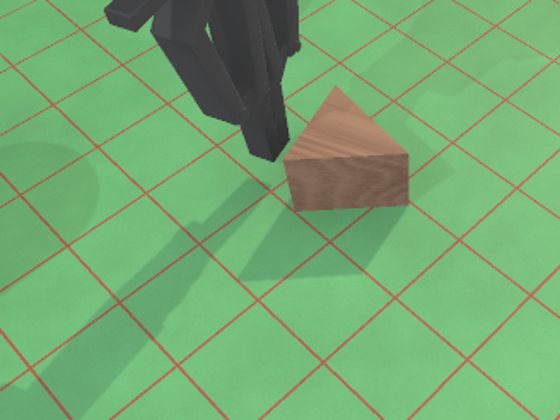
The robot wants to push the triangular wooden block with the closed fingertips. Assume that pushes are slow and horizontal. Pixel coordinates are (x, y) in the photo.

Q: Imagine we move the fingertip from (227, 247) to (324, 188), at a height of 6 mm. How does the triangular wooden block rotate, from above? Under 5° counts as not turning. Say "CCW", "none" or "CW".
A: CW
